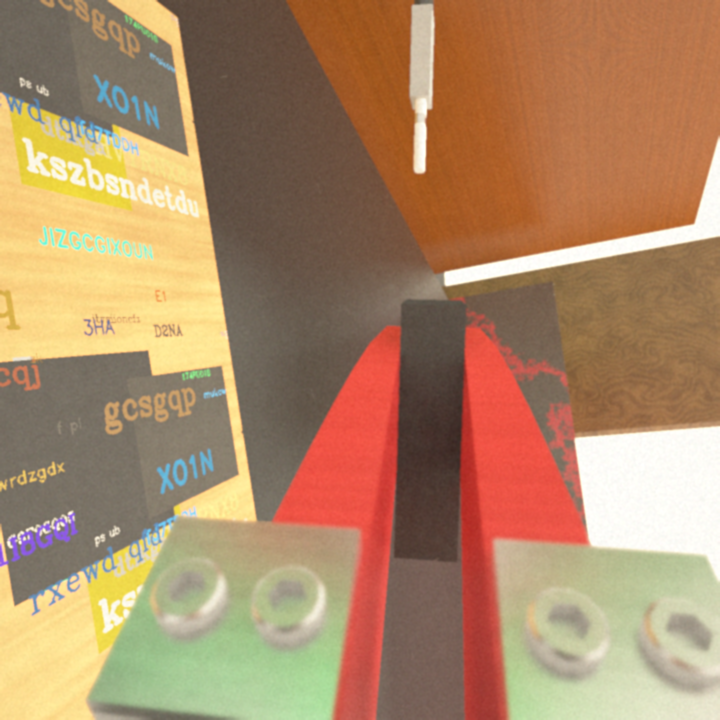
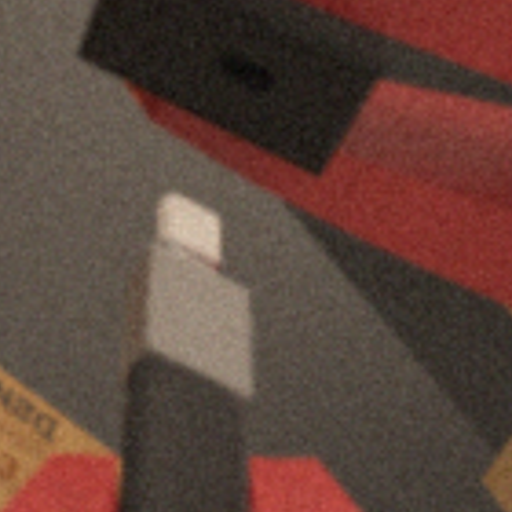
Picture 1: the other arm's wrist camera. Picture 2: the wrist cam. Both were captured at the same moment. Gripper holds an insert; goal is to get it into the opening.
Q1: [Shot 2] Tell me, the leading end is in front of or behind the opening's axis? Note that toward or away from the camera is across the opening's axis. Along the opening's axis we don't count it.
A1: behind

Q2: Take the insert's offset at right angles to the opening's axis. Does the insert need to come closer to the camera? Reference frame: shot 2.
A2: Yes.

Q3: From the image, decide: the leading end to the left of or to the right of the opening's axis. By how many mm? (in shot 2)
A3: 2.6 mm left

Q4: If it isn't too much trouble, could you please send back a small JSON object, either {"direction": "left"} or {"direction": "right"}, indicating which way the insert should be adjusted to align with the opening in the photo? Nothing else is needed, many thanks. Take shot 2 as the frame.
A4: {"direction": "right"}

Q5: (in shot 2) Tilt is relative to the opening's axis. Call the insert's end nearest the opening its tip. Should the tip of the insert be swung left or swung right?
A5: It should be swung right.

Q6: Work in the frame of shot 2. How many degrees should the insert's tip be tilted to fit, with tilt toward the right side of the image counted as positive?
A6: 3°

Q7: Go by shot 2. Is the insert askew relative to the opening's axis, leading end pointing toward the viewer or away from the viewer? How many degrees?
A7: 1 degree toward

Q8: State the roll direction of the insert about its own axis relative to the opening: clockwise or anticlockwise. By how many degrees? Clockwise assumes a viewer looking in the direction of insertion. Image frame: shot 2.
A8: 2 degrees clockwise
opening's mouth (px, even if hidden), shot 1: (433, 301)
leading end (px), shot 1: (419, 170)
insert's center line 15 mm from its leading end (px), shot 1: (421, 82)
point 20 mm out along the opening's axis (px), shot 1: (436, 187)
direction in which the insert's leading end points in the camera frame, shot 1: [-0.02, 0.99, 0.12]
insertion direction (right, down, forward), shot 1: [-0.02, 1.00, 0.07]
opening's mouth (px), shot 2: (244, 73)
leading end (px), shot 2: (189, 213)
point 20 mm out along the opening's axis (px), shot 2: (234, 166)
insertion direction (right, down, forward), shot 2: [0.17, -0.52, 0.84]
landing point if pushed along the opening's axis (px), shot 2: (207, 100)
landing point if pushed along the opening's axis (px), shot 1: (415, 301)

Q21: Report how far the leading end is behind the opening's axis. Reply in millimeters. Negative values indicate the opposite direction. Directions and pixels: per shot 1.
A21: 1.6
